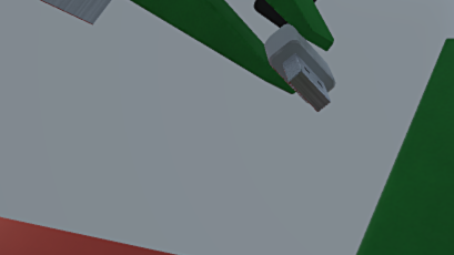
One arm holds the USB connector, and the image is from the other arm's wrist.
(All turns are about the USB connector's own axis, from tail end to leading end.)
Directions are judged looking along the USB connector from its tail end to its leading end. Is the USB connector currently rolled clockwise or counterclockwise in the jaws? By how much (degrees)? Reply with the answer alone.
Counterclockwise, 13 degrees
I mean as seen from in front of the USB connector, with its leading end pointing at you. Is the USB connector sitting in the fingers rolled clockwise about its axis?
Yes
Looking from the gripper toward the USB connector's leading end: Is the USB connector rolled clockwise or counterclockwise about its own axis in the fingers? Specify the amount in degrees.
Counterclockwise, 13 degrees
